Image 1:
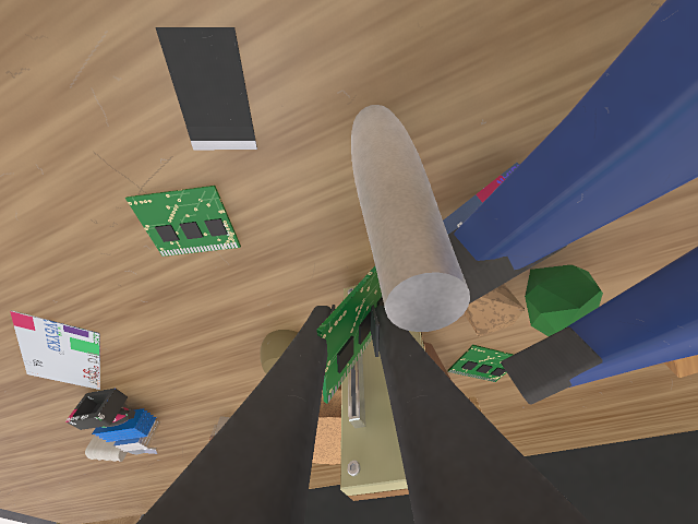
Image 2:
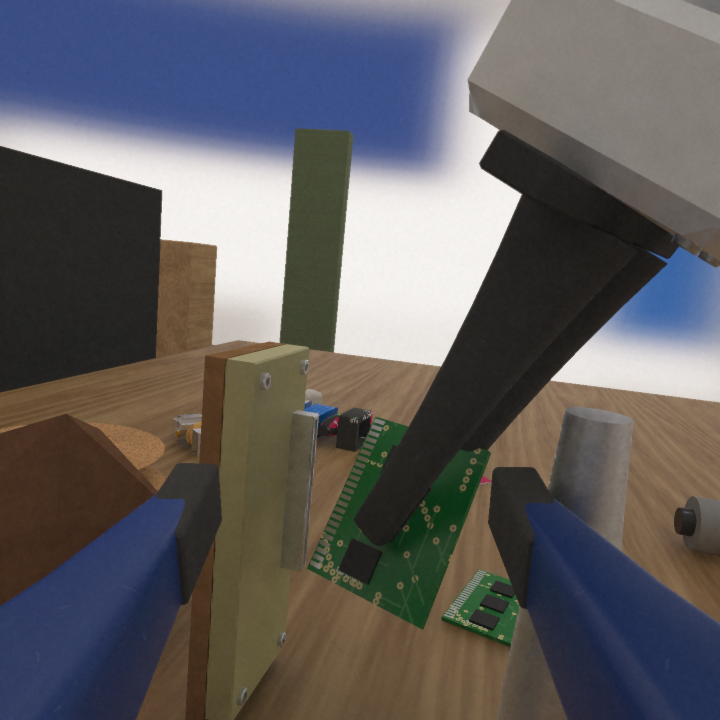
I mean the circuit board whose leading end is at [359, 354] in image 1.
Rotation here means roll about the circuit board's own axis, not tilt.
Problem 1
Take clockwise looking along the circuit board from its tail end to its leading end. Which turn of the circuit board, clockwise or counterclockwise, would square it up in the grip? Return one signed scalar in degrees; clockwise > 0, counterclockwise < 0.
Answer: -31.6
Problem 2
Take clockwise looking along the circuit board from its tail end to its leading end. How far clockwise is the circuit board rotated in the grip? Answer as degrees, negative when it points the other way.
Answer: +31.6
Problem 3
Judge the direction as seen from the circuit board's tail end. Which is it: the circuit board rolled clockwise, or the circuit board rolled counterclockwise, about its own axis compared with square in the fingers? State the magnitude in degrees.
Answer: clockwise, 31.6 degrees
